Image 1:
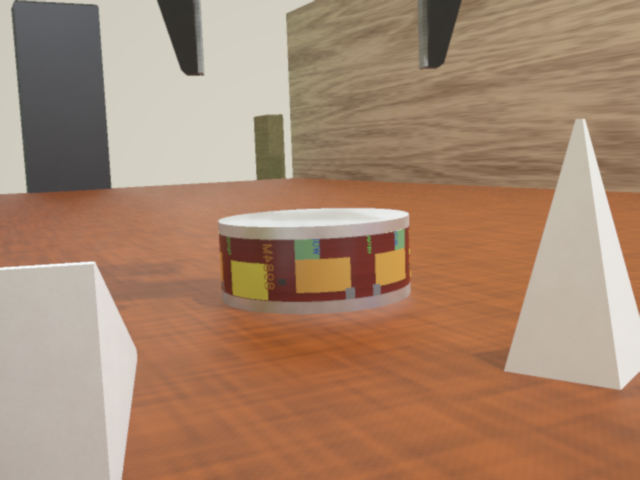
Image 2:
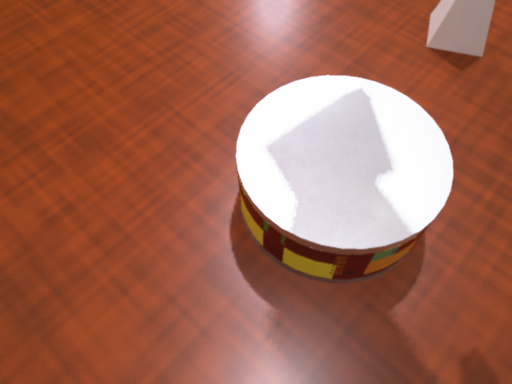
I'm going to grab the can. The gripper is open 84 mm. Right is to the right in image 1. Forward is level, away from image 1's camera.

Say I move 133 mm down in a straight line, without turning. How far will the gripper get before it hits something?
About 96 mm
